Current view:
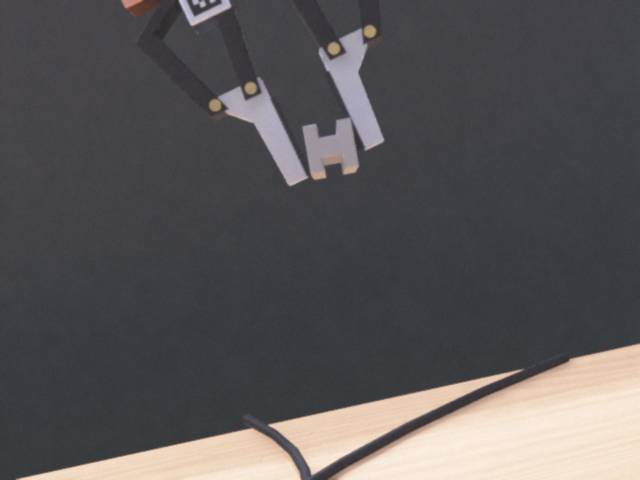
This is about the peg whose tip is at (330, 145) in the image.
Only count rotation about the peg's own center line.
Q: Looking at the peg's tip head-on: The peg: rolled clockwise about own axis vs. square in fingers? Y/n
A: yes

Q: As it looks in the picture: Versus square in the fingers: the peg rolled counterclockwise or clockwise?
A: clockwise

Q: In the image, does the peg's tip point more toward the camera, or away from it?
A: toward
